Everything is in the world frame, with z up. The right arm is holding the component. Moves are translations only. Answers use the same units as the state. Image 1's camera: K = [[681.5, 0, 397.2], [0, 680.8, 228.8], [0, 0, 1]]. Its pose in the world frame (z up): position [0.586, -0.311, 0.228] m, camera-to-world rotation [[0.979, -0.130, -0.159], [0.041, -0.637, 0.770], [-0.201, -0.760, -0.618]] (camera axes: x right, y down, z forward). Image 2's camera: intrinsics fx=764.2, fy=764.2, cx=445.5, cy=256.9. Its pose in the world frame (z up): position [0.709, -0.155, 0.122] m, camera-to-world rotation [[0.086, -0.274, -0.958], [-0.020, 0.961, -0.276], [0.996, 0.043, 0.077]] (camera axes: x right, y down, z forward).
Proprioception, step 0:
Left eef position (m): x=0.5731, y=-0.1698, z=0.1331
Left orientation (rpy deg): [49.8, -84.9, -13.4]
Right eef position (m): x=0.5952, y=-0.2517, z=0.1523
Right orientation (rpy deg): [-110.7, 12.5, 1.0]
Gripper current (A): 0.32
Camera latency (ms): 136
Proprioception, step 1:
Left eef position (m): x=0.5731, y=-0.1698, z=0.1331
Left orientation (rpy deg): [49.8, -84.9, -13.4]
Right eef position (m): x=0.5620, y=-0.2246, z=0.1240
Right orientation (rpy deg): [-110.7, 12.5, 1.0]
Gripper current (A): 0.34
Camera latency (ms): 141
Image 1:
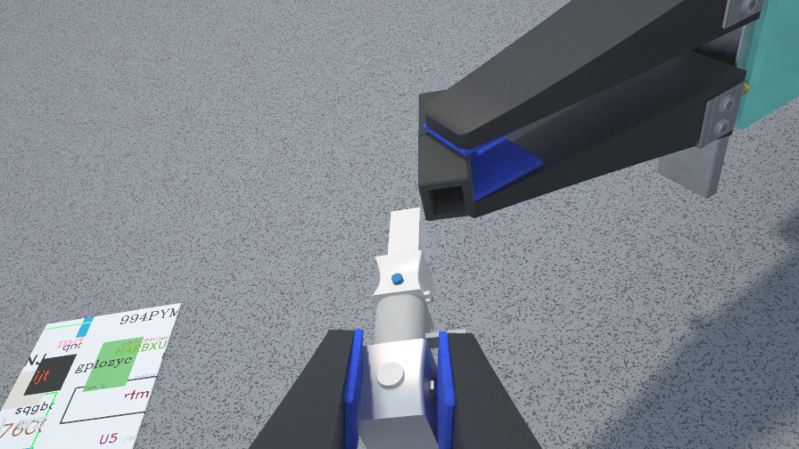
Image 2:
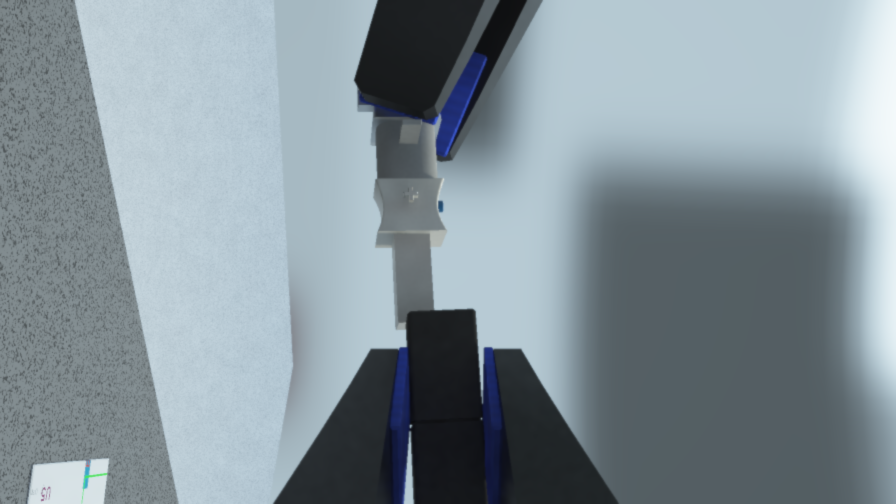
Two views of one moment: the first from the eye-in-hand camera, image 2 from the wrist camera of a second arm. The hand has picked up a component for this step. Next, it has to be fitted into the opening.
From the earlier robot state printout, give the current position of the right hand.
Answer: x=0.5620, y=-0.2246, z=0.1240

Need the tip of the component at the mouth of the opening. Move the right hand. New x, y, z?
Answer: x=0.5719, y=-0.2247, z=0.1280

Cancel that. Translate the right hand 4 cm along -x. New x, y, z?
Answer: x=0.5220, y=-0.2246, z=0.1240

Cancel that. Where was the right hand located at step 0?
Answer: x=0.5952, y=-0.2517, z=0.1523
